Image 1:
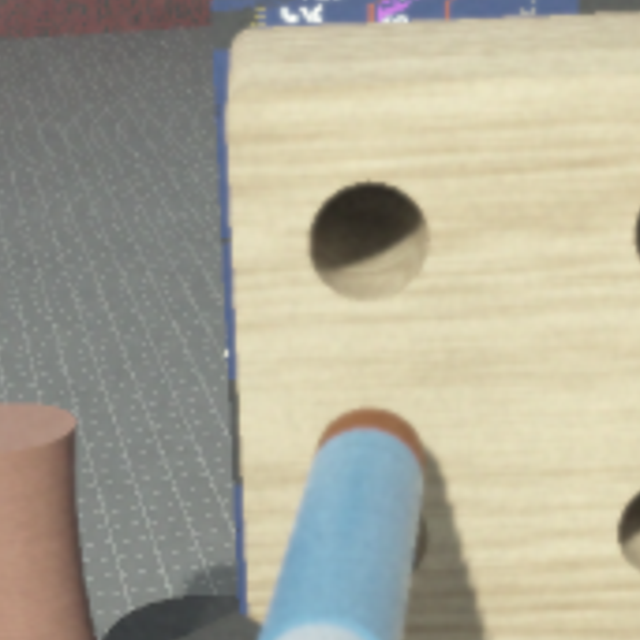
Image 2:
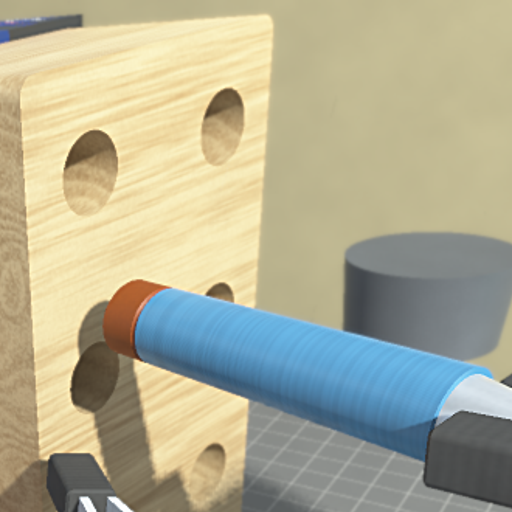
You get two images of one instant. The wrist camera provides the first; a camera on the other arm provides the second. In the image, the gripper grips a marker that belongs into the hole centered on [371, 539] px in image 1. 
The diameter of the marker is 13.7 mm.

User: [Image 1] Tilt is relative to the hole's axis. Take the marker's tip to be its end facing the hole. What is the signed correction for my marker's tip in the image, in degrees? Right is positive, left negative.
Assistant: -7.8°
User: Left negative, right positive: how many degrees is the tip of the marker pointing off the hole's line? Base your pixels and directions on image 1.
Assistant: 7.8°
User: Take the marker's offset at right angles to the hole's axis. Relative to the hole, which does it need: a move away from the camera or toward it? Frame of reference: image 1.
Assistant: away
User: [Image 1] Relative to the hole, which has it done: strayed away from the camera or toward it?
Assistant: toward
